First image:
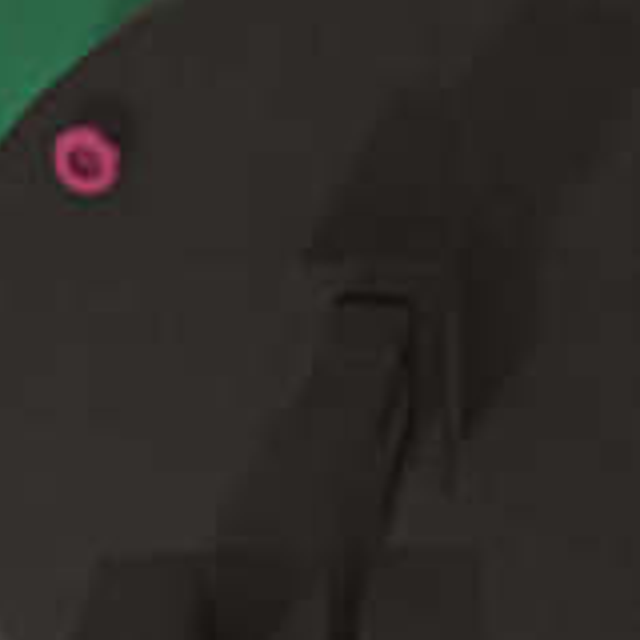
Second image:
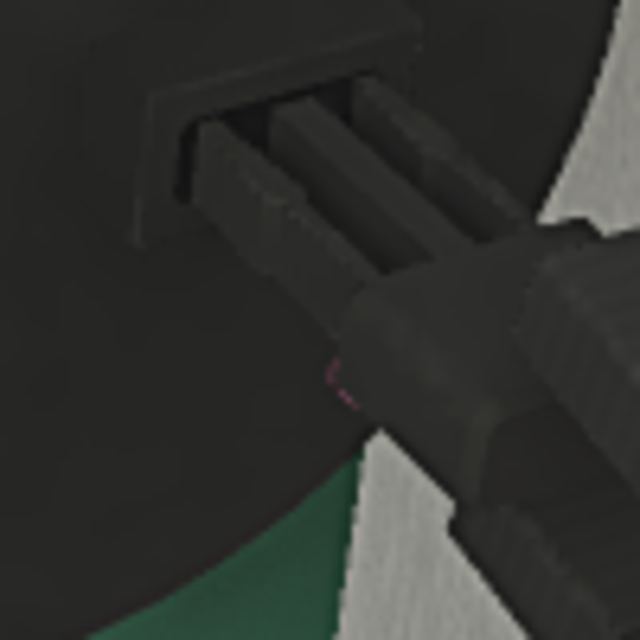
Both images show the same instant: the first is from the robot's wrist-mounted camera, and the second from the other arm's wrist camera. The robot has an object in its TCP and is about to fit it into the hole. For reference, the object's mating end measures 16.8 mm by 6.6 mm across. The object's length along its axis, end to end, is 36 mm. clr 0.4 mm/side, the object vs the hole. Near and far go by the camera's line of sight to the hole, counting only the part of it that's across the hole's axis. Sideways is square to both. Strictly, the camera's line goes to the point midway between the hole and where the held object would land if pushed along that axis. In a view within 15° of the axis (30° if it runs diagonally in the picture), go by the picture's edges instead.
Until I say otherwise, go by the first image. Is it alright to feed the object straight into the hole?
Yes. It's lined up and straight, so push it straight in.

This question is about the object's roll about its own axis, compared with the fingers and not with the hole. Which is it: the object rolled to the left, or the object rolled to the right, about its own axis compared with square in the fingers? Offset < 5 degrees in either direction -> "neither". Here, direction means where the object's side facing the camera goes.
neither

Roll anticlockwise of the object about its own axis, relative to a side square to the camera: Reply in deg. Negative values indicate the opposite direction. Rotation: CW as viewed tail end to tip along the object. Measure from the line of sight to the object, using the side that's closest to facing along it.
18
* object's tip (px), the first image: [374, 380]
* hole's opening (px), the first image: [375, 381]
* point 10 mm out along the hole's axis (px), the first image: [353, 444]
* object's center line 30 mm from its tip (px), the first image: [296, 606]
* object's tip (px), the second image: [283, 136]
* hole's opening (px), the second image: [280, 135]
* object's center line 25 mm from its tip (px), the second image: [493, 330]
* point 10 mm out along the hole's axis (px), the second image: [360, 210]
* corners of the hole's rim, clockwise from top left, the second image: [181, 122], [387, 64], [375, 149], [171, 208]
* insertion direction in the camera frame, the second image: [-0.47, -0.48, 0.74]
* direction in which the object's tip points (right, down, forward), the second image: [-0.47, -0.48, 0.74]
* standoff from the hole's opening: 0.2 mm
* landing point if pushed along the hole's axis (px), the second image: [282, 135]
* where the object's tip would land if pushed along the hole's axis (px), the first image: [375, 380]

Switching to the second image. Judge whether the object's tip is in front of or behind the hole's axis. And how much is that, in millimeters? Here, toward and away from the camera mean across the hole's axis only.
behind, 0.1 mm

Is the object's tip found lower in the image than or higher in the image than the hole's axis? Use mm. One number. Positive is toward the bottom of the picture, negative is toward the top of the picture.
-0.1
